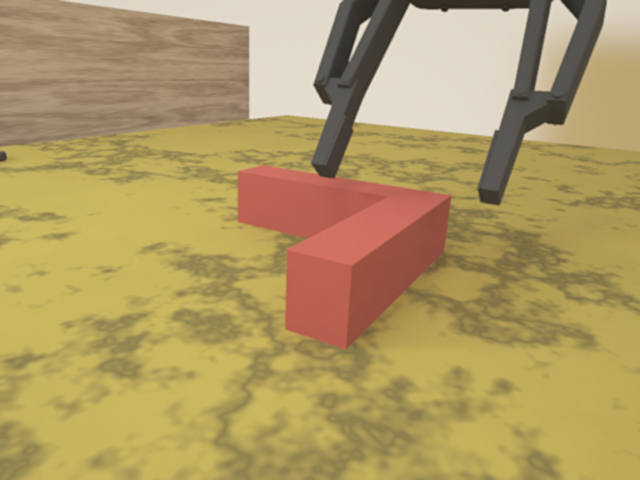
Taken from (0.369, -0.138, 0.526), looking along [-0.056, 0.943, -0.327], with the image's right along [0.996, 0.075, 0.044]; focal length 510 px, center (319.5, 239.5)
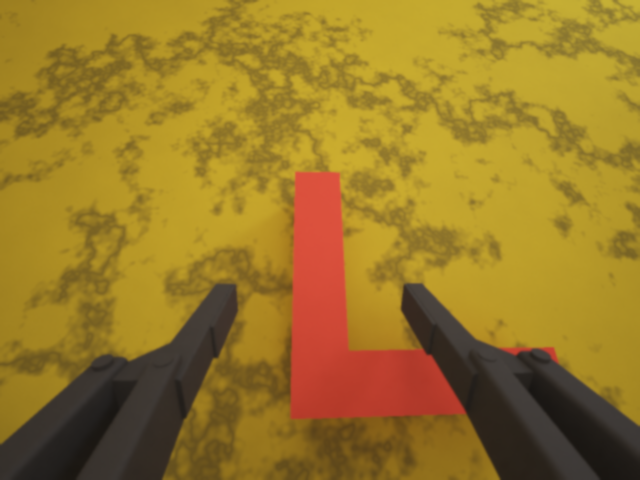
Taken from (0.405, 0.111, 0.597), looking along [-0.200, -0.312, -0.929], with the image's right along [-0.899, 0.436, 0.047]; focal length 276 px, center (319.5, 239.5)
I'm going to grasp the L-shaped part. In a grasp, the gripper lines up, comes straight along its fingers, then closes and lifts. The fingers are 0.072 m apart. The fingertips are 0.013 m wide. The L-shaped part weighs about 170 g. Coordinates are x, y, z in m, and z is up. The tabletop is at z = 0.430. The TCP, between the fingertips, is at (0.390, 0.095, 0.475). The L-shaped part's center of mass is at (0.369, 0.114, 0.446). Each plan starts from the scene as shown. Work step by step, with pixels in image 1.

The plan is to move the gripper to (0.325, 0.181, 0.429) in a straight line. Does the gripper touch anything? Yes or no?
Path of the gripper's tip: (399, 183) to (282, 218)
Height above the table: 0.045 m to -0.001 m
After 0.030 m, a finger hits the L-shaped part at (431, 208).
Answer: Yes

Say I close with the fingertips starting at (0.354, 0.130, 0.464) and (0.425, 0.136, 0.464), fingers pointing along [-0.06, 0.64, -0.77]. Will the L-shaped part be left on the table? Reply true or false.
Open fingertips: (323, 186) and (457, 191)
Their height above the table: 0.034 m
Way in: clear.
The fingers overlap it by 0.004 m from their tips.
They meet a corner or a slope.
That's too steep for friction to hold.
Answer: true

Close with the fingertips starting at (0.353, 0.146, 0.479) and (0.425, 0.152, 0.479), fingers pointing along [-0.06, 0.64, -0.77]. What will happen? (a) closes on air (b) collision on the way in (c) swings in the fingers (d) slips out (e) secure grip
Open fingertips: (326, 152) and (454, 158)
Their height above the table: 0.049 m
Way in: clear.
Between the pads: nothing. They close 0.017 m short of it.
Answer: a

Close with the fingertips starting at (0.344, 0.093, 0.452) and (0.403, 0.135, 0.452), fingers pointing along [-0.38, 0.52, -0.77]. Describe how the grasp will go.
Open fingertips: (298, 226) and (412, 210)
Their height above the table: 0.022 m
Way in: a finger hits the L-shaped part at (439, 199).
Answer: A finger hits the L-shaped part on the way in.

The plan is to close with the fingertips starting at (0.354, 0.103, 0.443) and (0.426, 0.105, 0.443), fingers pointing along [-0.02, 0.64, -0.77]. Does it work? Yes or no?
Open fingertips: (319, 238) and (464, 247)
Their height above the table: 0.013 m
Way in: clear.
The fingers overlap it by 0.030 m from their tips.
Width at the pads: 0.042 m
Once gripped, the pads press on it head-on.
Weight: about 170 g
Center of mass: (349, 228)
The pads can hold that.
Answer: Yes

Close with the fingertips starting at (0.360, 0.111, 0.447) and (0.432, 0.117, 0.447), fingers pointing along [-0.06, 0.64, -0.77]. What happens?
Open fingertips: (333, 228) and (472, 233)
Their height above the table: 0.017 m
Way in: clear.
The fingers overlap it by 0.026 m from their tips.
Width at the pads: 0.043 m
Once gripped, the pads press on it about 5° from head-on.
Weight: about 170 g
Center of mass: (349, 228)
The pads can hold that.
Answer: It's held firmly, and lifts cleanly.

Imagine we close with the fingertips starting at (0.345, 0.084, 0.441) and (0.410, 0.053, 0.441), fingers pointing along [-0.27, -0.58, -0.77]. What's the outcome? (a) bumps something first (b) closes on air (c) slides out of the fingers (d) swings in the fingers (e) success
Open fingertips: (297, 254) and (449, 292)
Their height above the table: 0.011 m
Way in: clear.
The fingers overlap it by 0.033 m from their tips.
Width at the pads: 0.025 m
Once gripped, the pads press on it head-on.
Weight: about 170 g
Center of mass: (349, 228)
The pads can hold that.
Answer: e
